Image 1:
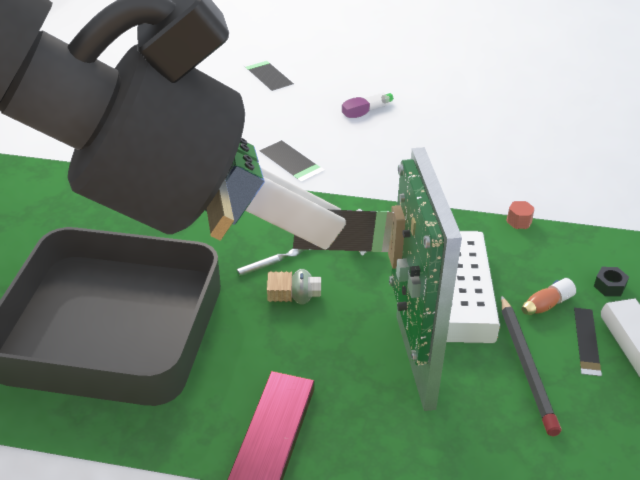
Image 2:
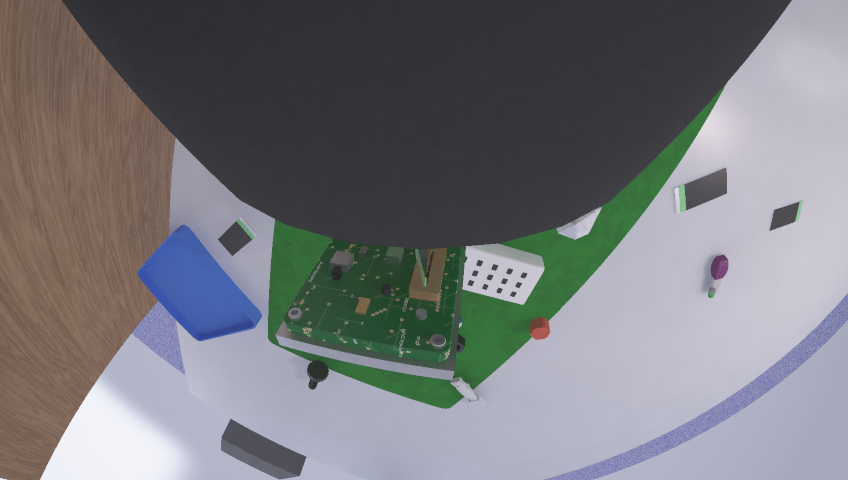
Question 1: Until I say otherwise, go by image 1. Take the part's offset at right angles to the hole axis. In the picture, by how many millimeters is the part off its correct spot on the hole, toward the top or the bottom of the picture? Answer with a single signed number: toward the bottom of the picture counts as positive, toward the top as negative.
-3 mm
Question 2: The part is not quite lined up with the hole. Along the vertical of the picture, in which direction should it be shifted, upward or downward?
Downward
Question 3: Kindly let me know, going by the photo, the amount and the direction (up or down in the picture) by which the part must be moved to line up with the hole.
Down, 3 mm
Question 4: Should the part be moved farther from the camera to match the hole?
Yes
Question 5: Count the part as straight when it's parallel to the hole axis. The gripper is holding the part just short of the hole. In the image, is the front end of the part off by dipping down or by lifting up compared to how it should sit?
down
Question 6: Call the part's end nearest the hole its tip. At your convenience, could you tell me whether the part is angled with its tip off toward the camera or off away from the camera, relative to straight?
Away
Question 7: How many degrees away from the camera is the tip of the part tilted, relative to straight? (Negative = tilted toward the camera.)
6°
